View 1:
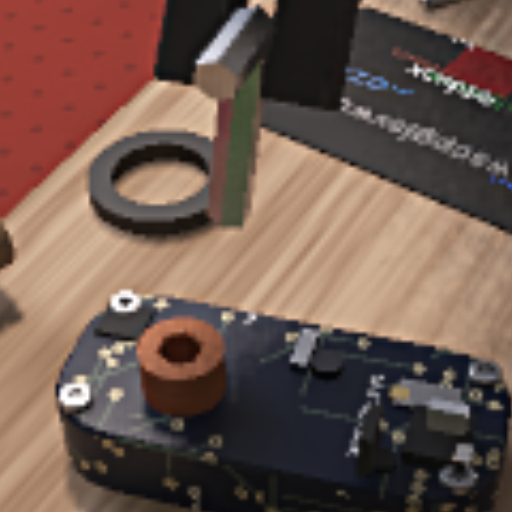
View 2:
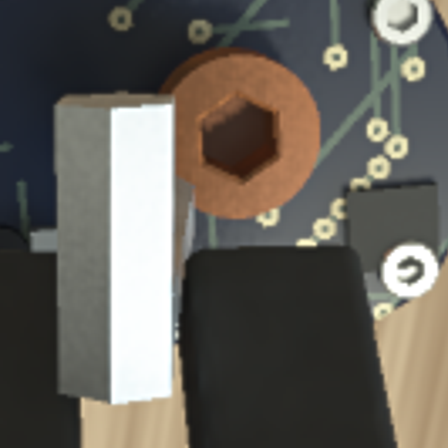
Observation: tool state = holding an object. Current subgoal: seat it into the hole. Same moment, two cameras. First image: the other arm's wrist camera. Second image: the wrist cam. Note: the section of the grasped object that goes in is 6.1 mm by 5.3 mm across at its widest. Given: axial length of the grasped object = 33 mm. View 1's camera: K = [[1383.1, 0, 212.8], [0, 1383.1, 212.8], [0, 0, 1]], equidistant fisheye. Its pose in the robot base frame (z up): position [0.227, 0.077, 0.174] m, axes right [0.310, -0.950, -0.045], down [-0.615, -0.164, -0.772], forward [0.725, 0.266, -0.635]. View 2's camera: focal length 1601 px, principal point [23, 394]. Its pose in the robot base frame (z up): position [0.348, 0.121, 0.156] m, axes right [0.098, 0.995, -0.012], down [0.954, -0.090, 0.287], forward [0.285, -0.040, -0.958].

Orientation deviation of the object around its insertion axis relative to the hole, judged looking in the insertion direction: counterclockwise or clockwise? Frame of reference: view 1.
clockwise
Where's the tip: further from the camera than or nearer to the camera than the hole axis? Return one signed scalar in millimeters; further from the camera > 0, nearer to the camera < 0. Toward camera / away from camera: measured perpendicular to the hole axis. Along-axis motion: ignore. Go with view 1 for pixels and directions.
-3.2
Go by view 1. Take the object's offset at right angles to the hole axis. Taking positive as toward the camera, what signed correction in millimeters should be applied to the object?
-3.2 mm
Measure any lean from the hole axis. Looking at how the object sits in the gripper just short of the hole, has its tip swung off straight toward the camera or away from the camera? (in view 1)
Its tip has swung 3° away from the camera.
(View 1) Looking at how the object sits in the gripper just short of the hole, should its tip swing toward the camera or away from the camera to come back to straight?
Its tip should swing 3° toward the camera.
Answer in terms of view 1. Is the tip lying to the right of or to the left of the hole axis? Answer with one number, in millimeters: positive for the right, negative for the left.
8.3
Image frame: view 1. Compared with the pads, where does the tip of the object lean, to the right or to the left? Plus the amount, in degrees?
Left, 8°
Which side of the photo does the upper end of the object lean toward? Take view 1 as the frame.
The right.
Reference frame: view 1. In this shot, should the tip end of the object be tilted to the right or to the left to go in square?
It should be tilted to the right.
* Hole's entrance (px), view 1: [180, 347]
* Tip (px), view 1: [228, 216]
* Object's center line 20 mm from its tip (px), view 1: [240, 102]
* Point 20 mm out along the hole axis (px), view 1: [172, 250]
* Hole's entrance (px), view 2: [239, 138]
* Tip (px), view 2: [154, 207]
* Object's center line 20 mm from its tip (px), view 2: [132, 275]
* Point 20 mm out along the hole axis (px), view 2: [271, 176]
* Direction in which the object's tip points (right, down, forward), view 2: [0.14, -0.29, 0.95]
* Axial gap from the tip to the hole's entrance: 28.3 mm
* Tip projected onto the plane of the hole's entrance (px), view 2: [131, 147]
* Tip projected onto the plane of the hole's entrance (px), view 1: [235, 359]
